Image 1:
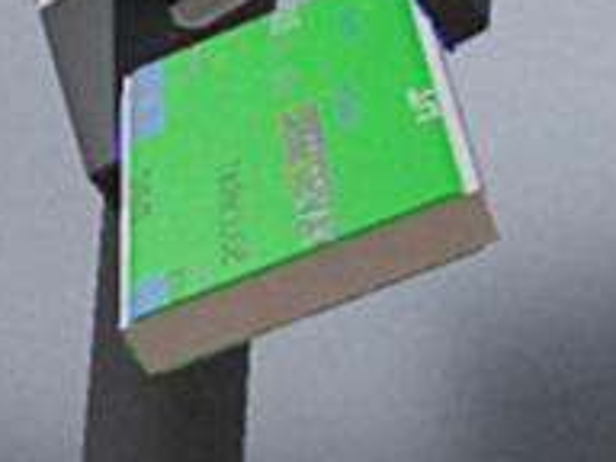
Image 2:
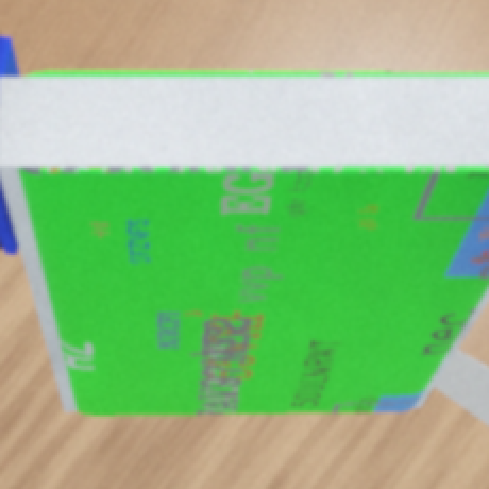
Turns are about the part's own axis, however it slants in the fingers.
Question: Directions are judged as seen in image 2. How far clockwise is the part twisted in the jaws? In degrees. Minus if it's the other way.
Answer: -9
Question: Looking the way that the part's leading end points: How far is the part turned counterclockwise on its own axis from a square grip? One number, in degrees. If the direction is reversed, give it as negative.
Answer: 9
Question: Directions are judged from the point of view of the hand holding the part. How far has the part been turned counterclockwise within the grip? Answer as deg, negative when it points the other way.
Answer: 9
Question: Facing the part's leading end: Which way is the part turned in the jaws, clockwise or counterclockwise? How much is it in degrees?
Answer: 9° clockwise
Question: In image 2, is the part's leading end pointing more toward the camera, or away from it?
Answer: away
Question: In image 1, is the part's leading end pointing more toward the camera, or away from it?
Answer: toward
